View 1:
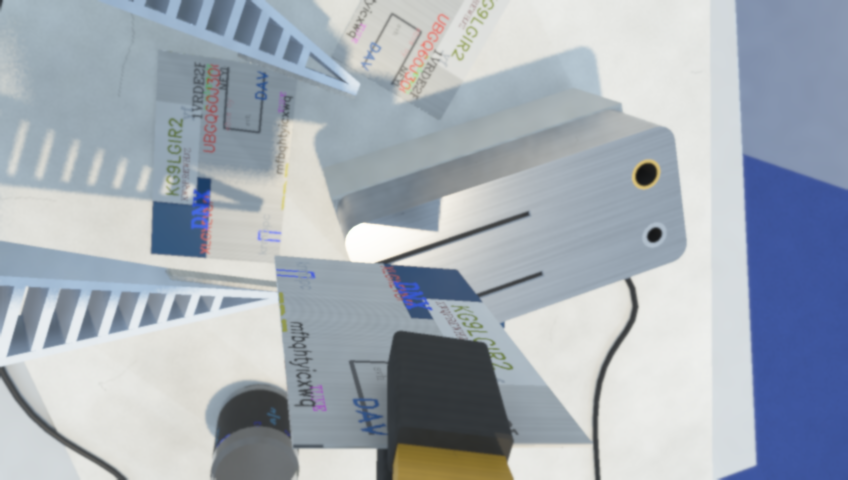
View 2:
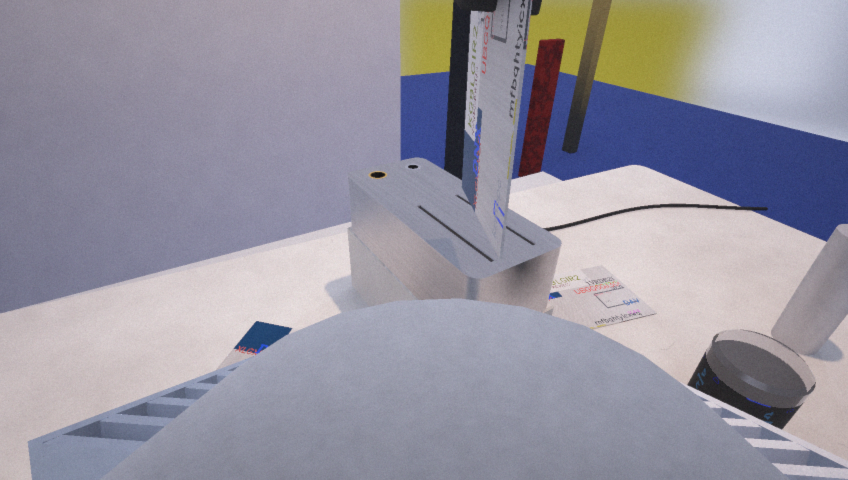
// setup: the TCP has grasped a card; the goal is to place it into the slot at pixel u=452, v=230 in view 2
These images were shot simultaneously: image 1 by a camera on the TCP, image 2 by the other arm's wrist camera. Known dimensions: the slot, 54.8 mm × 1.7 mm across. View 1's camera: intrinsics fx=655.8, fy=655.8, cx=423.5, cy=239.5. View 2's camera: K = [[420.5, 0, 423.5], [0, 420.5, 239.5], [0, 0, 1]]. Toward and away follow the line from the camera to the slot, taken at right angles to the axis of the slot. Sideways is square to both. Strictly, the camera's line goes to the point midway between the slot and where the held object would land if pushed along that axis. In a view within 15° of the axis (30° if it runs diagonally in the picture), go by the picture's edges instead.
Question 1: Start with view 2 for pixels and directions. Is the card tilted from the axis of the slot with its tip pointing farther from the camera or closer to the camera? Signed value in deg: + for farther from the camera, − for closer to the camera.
-2
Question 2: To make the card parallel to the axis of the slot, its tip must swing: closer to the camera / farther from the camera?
Farther
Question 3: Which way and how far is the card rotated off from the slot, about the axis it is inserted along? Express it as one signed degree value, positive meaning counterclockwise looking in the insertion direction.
-26°
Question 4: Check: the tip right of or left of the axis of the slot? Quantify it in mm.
10.1 mm right
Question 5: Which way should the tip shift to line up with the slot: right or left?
Left
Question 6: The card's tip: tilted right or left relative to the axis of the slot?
Right
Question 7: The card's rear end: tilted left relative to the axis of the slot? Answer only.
Yes
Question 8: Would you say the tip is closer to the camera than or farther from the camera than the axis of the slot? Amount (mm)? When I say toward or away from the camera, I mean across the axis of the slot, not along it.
30.0 mm closer
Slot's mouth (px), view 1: (453, 239)
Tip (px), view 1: (369, 263)
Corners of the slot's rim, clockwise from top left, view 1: (376, 262), (527, 212), (528, 216), (378, 267)
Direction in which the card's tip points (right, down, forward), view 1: [-0.24, -0.33, 0.91]
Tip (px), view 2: (478, 218)
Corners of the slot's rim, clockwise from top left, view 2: (418, 206), (421, 205), (493, 259), (490, 260)
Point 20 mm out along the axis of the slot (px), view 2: (455, 190)
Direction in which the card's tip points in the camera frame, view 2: [0.00, 0.86, 0.51]
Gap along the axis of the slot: 24.0 mm
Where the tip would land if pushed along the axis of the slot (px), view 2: (472, 272)
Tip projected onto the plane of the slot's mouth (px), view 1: (359, 235)
